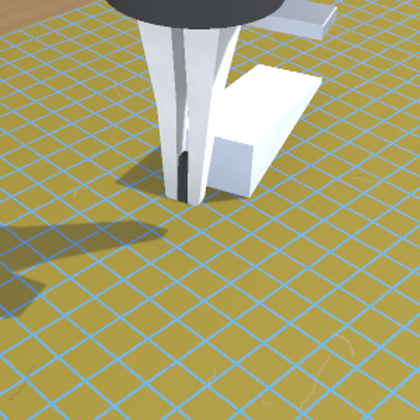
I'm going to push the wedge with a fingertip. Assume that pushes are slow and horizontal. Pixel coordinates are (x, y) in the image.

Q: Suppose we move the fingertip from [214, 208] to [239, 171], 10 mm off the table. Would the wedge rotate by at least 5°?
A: No
